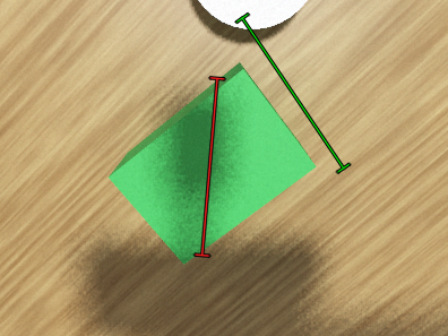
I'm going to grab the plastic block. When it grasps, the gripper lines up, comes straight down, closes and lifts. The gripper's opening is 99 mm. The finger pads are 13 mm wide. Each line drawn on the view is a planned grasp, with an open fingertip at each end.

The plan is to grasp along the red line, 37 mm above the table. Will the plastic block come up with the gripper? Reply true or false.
false
